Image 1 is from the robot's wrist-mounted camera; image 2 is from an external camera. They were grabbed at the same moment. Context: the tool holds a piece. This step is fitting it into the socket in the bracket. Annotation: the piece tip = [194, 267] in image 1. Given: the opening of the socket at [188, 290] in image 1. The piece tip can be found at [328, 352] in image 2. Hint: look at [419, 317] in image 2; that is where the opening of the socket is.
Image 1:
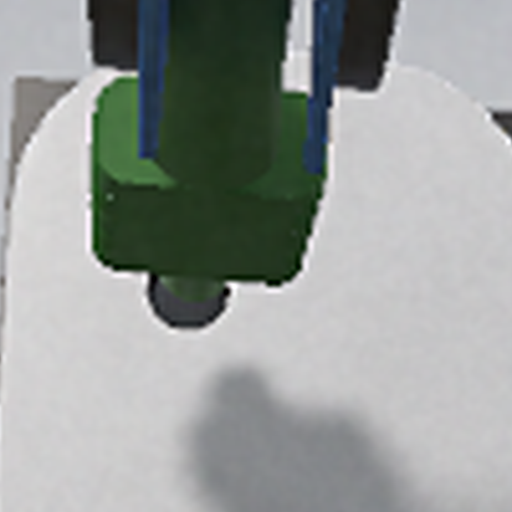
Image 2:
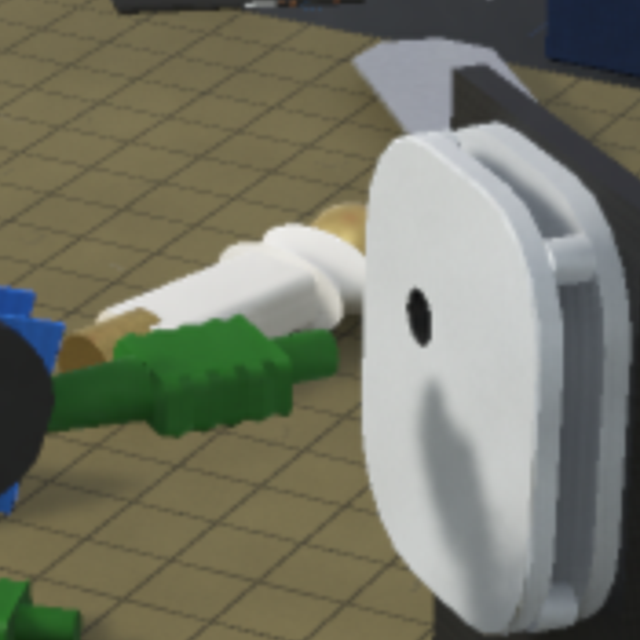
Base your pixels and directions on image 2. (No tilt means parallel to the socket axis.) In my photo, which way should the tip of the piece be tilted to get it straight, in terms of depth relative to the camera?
Toward the camera
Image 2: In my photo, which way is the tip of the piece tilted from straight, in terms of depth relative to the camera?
Away from the camera
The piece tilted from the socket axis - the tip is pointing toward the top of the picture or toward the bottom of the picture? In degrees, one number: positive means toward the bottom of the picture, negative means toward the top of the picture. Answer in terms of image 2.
-1
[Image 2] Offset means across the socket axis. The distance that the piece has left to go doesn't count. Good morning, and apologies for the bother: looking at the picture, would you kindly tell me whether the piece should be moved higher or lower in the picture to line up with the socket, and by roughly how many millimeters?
Higher, by 2.2 mm
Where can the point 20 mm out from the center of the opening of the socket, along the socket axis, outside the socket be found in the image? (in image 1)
[189, 190]
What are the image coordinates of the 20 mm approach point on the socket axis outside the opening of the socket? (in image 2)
[254, 344]
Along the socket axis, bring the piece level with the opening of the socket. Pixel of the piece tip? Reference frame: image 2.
[420, 337]
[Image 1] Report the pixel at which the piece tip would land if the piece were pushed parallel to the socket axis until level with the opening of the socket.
[192, 317]
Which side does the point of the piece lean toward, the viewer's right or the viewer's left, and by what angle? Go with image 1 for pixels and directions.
The viewer's left, 2°
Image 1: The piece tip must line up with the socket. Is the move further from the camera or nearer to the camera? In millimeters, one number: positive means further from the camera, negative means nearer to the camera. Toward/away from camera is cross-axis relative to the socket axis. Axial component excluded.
+2.2
